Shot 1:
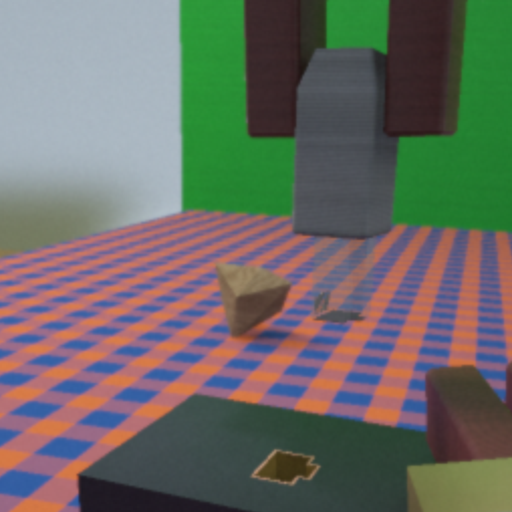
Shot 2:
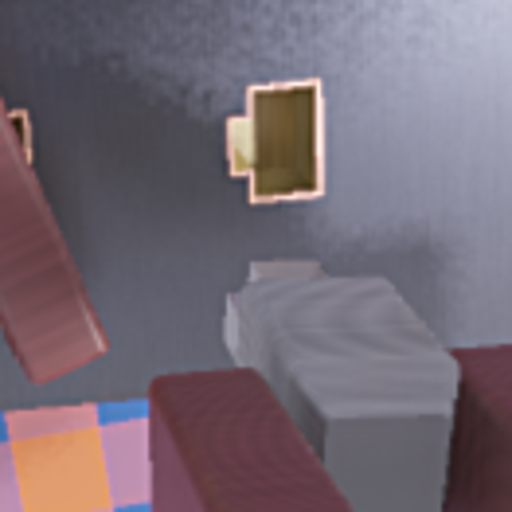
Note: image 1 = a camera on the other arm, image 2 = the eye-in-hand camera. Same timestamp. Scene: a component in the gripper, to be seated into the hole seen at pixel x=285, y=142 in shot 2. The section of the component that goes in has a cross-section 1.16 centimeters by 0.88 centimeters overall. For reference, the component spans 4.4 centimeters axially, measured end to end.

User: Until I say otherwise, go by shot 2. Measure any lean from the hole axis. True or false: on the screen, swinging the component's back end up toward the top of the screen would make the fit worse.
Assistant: False
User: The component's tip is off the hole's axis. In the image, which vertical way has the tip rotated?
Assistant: Up
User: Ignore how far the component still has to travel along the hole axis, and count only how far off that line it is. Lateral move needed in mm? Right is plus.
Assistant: 4 mm
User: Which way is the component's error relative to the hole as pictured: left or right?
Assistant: Left
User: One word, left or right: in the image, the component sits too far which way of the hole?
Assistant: left
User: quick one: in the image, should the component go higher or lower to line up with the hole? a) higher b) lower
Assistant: a
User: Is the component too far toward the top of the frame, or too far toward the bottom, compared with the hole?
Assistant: Too far toward the bottom
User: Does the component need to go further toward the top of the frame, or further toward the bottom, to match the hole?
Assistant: Further toward the top
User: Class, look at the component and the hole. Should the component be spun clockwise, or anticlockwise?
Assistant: anticlockwise
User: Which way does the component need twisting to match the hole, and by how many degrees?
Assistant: Counterclockwise, 4°
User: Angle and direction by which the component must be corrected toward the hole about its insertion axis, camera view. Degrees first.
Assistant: 4° counterclockwise
